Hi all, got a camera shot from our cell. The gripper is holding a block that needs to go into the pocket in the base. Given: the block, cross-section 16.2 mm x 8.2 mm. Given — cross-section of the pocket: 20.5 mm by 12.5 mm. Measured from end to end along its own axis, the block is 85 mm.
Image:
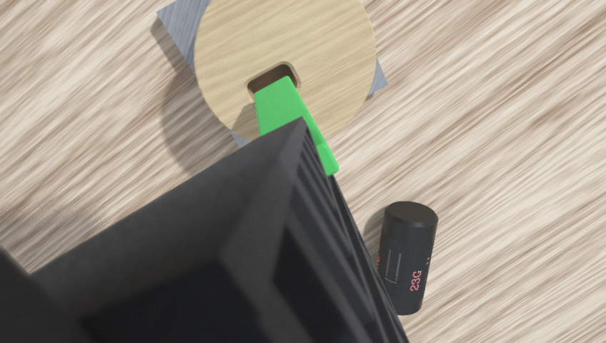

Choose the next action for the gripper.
It's lined up and straight, so push it straight in.
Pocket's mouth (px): (272, 86)
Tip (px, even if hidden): (275, 92)
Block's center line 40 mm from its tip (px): (284, 119)
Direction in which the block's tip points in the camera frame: [-0.13, -0.38, 0.92]
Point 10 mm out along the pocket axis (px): (274, 91)
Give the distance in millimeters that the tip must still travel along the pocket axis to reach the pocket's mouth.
Hard to tell from nearly end-on: roughly 0 to 18 mm. A look from the side would help.
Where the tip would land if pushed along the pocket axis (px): (273, 88)
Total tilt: 0°
